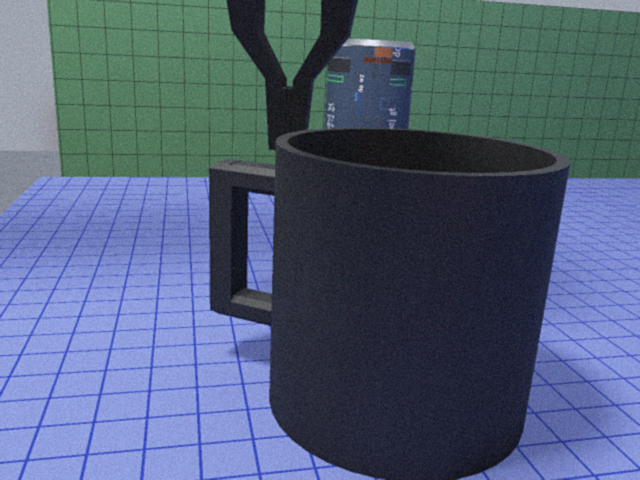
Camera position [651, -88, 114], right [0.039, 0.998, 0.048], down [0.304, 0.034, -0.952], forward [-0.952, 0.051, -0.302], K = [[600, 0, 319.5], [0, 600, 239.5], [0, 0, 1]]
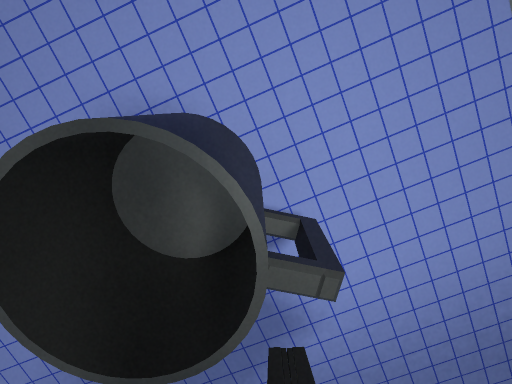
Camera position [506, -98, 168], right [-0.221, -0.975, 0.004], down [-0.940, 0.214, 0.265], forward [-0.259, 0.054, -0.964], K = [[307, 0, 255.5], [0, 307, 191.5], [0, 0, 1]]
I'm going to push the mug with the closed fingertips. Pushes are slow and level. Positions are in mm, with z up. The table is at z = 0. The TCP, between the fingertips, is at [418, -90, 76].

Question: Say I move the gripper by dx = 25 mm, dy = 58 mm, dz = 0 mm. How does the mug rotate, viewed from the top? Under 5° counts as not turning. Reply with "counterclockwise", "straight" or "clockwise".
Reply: clockwise

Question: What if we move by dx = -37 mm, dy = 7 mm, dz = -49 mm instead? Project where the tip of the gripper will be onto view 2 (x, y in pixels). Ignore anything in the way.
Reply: [278, 345]

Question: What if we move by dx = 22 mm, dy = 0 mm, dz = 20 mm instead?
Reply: [278, 350]
